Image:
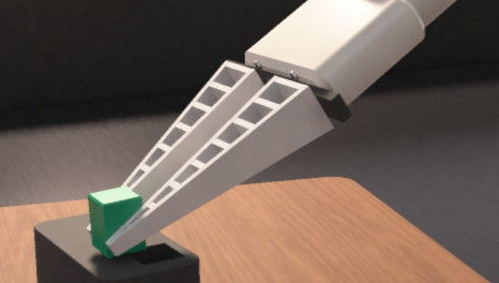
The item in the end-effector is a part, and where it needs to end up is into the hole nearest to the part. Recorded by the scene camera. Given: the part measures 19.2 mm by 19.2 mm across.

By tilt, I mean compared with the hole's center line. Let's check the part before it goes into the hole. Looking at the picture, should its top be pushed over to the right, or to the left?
Right
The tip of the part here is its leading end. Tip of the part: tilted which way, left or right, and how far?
2.2° to the right
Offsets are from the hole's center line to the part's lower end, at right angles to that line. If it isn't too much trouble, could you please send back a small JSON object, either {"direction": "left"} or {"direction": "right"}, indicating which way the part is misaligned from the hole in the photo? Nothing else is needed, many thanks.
{"direction": "left"}
